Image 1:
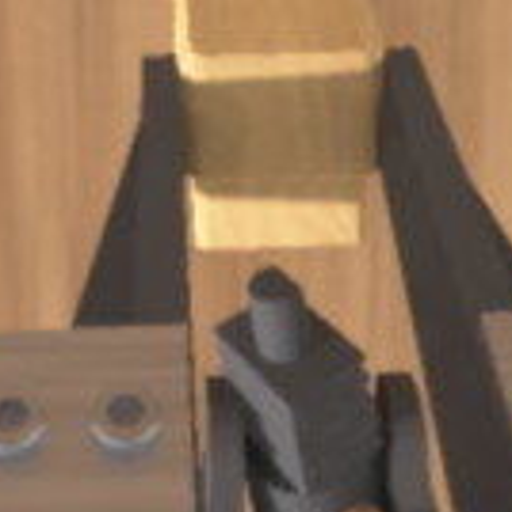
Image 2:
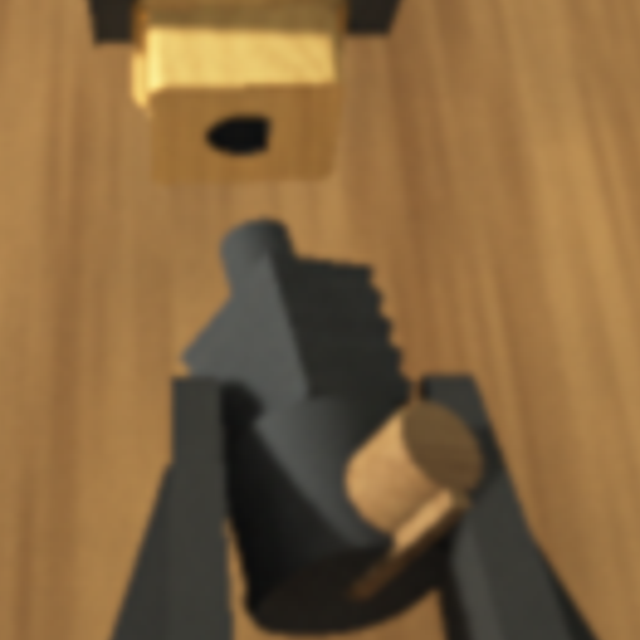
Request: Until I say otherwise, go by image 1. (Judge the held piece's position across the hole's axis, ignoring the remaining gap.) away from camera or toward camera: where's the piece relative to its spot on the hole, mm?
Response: toward camera, 1.2 mm
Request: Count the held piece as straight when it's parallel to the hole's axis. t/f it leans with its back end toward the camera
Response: true
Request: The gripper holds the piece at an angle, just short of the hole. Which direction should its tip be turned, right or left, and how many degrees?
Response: Right, 10 degrees
